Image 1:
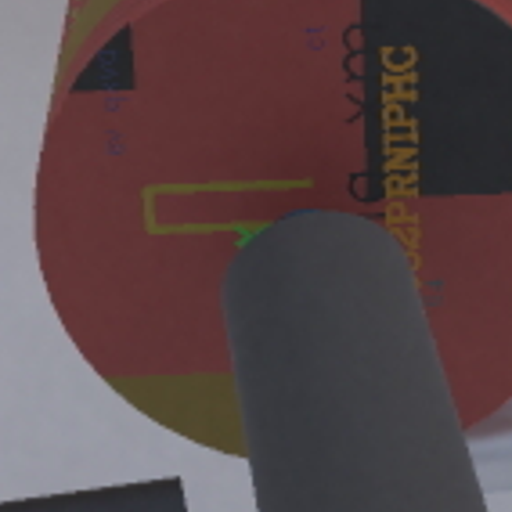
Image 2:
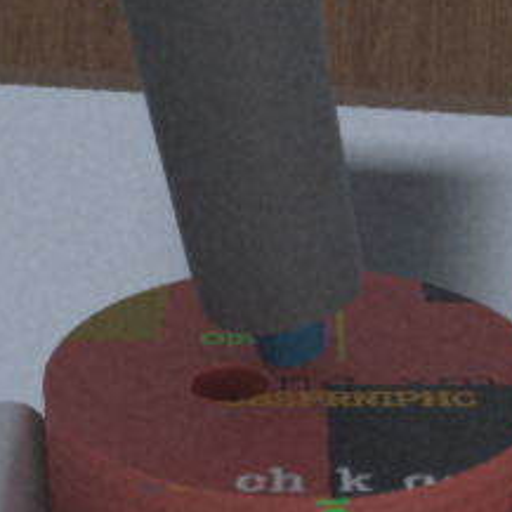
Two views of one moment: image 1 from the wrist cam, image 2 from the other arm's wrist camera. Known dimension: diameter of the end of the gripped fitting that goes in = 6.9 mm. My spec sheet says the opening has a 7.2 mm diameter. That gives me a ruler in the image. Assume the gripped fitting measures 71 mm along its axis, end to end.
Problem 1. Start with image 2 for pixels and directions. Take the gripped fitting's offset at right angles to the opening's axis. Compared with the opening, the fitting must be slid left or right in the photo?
Left
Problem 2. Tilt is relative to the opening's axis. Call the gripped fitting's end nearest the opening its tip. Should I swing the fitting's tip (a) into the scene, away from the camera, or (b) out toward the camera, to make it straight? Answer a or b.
b
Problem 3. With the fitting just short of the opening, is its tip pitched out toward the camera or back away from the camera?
Back away from the camera
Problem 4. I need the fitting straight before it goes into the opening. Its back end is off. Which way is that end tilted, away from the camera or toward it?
Toward the camera.
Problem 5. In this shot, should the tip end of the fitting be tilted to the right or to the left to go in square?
It should be tilted to the left.
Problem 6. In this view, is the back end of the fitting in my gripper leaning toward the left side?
Yes
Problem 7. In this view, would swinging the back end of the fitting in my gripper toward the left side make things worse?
Yes
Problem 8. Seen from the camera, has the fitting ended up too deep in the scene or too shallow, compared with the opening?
Too deep
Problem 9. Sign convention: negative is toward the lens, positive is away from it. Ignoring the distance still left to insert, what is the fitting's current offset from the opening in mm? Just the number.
4.5
